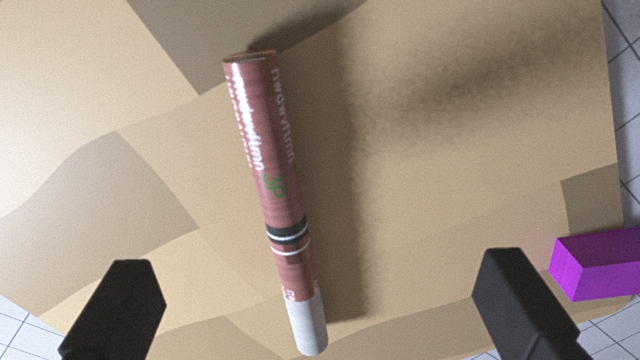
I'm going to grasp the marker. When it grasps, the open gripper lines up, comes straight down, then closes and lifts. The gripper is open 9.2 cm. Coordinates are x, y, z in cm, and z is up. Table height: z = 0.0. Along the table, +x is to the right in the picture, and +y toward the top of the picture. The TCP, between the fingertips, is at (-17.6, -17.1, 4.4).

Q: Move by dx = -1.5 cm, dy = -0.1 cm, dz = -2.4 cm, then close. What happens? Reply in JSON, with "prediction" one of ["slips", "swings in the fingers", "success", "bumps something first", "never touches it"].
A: {"prediction": "never touches it"}

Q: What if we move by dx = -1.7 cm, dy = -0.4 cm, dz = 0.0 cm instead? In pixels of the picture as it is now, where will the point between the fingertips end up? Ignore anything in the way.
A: (261, 288)

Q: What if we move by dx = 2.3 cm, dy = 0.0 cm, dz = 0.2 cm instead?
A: (398, 282)

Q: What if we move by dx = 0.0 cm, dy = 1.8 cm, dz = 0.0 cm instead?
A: (319, 231)

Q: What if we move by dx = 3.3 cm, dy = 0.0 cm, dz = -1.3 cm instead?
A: (419, 245)
